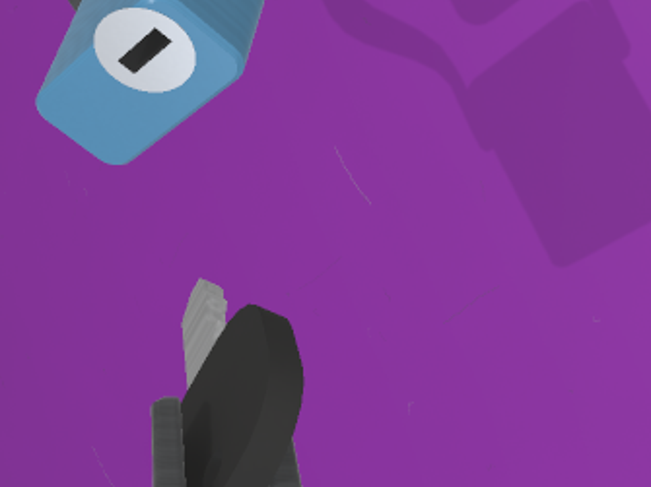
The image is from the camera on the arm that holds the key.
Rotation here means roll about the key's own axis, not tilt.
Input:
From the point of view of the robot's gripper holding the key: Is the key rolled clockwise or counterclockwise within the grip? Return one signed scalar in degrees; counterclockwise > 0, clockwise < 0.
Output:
-27

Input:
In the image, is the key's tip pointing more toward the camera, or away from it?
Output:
away

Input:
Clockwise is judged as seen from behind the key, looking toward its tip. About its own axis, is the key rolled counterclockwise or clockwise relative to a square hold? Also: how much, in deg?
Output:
clockwise, 27°

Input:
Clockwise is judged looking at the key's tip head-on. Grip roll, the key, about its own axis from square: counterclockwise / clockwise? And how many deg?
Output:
counterclockwise, 27°
